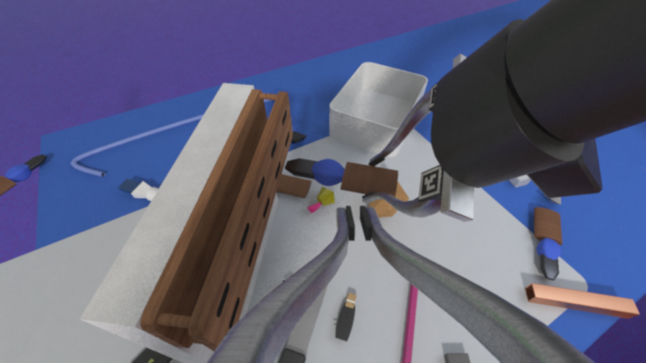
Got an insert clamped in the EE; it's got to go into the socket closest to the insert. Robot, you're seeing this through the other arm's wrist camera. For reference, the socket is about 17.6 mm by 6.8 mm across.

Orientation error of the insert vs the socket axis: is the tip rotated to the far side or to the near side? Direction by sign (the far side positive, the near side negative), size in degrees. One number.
4

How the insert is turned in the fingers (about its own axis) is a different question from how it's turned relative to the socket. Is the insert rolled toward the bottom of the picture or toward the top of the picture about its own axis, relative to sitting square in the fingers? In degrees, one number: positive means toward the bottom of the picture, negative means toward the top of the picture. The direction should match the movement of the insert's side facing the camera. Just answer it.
-16

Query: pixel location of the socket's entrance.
[278, 170]

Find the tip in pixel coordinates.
[286, 164]

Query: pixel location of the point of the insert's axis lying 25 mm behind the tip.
[315, 170]

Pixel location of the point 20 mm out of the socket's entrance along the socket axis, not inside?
[302, 172]

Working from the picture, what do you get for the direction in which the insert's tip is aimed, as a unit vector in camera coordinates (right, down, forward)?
[-0.98, -0.18, 0.13]

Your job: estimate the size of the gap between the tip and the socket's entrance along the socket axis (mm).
5.3 mm

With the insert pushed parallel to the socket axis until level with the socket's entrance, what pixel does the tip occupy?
[280, 164]

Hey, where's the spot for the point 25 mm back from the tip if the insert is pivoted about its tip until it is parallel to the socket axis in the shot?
[316, 167]

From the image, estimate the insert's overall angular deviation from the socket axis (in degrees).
6 degrees
